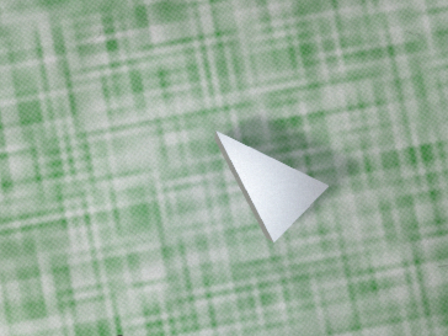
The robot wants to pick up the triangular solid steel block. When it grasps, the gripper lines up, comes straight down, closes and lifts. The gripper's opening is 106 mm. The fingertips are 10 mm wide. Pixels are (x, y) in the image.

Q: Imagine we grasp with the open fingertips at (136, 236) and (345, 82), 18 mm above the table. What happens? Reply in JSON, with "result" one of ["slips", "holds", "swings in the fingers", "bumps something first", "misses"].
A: {"result": "holds"}
